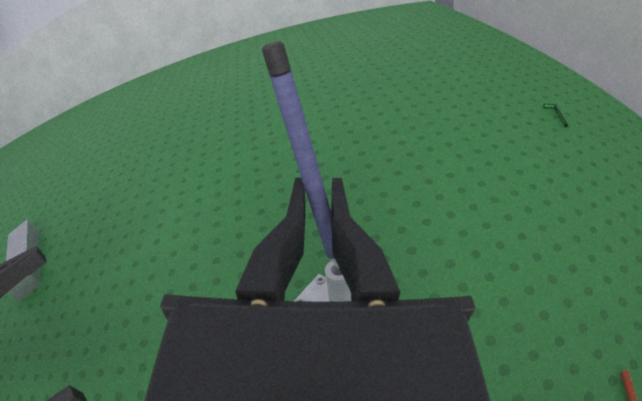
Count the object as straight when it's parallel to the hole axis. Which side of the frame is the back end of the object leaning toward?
Left
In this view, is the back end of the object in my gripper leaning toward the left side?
Yes
